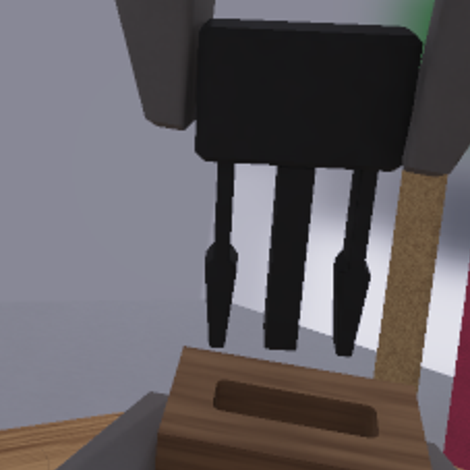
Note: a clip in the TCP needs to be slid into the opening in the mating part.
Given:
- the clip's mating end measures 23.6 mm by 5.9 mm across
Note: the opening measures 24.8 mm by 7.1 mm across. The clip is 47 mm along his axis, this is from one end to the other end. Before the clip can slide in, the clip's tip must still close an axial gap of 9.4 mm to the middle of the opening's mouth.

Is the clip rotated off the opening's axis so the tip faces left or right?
Right
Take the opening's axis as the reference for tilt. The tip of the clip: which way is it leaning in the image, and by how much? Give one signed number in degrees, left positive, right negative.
-3°
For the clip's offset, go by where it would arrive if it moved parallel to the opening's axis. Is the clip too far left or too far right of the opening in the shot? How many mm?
Left, 4.0 mm
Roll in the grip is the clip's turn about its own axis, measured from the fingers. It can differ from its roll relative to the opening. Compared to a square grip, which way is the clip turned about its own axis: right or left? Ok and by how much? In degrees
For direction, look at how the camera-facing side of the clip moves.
Right, 12°
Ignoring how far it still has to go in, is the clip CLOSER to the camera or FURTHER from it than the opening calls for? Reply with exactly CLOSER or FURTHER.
FURTHER
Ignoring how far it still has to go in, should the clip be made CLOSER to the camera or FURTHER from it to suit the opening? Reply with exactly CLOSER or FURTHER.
CLOSER
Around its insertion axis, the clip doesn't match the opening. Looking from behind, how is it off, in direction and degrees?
Counter-clockwise by 6°
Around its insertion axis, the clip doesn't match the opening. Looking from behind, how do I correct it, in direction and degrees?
Clockwise by 6°
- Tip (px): (279, 340)
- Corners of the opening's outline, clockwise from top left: (217, 378), (375, 406), (379, 439), (211, 408)
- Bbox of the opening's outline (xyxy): [211, 378, 379, 439]
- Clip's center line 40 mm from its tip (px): (303, 84)
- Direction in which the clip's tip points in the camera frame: [-0.03, 0.93, 0.37]
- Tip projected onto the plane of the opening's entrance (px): (271, 389)
